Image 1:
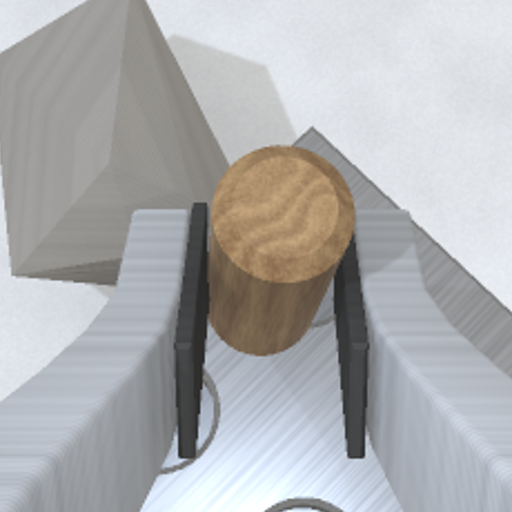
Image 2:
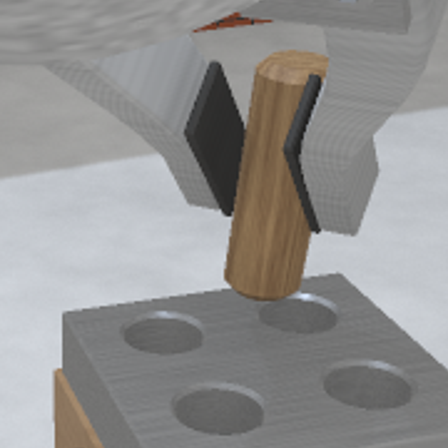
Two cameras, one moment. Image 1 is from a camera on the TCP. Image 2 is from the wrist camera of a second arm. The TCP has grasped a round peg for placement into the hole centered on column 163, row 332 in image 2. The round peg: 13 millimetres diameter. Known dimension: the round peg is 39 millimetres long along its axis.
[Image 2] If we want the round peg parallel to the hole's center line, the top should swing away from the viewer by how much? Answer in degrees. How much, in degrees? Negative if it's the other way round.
1

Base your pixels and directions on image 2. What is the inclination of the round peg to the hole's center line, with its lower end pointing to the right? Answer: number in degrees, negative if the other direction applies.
-4

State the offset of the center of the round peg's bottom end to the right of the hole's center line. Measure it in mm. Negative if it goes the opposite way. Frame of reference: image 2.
15.6

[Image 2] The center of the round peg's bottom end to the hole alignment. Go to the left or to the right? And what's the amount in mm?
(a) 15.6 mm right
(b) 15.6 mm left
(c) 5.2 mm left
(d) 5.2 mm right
b

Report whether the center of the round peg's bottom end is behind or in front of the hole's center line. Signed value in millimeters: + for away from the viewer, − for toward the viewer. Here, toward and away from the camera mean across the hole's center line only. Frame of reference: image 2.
6.5
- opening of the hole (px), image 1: (157, 410)
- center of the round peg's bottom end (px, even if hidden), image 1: (259, 304)
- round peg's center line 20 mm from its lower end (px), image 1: (271, 261)
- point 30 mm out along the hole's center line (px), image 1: (130, 369)
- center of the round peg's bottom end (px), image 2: (260, 288)
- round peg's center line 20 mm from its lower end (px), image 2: (280, 177)
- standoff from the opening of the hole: 6.0 mm
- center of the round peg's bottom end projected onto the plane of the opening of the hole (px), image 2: (257, 319)
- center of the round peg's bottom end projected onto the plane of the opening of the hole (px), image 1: (260, 314)
